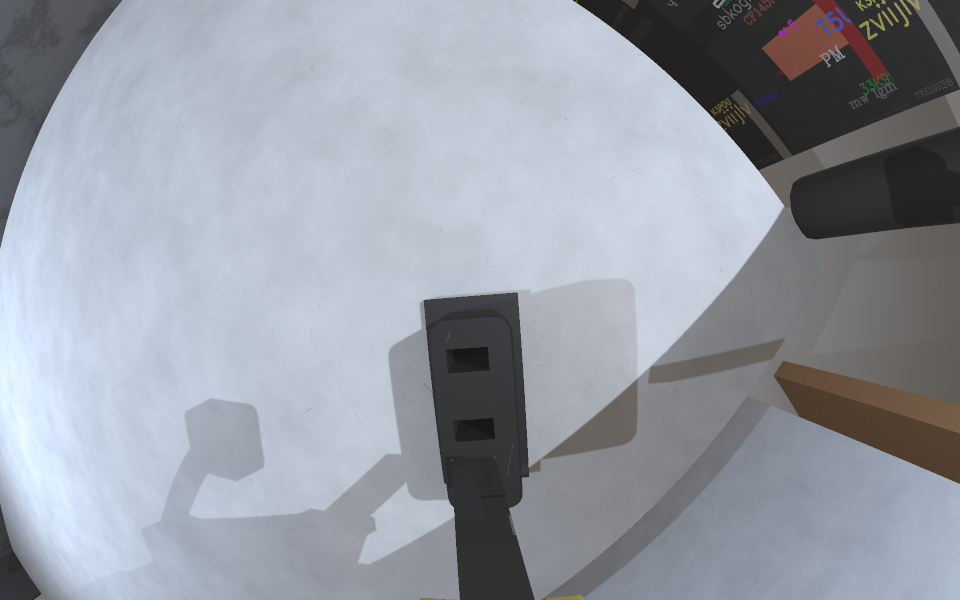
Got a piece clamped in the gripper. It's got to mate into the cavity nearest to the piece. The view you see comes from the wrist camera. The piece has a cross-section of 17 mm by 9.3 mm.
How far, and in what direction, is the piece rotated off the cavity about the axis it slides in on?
3 degrees clockwise
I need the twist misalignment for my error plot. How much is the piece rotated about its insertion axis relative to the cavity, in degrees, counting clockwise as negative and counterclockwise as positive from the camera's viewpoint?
-3°
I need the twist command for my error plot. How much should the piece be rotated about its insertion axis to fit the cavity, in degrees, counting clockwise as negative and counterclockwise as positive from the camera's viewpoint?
3°
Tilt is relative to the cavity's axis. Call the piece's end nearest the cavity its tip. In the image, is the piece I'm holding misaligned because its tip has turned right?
No
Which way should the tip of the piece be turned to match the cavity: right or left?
Right
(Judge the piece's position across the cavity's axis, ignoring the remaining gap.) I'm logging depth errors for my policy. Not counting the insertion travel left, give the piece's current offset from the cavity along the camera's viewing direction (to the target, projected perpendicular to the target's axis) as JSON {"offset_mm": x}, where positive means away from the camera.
{"offset_mm": 7.8}
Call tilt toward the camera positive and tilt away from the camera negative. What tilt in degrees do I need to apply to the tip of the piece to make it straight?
-4°
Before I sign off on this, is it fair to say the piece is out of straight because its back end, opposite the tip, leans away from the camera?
Yes
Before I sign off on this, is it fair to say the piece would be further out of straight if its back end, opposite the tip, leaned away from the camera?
Yes
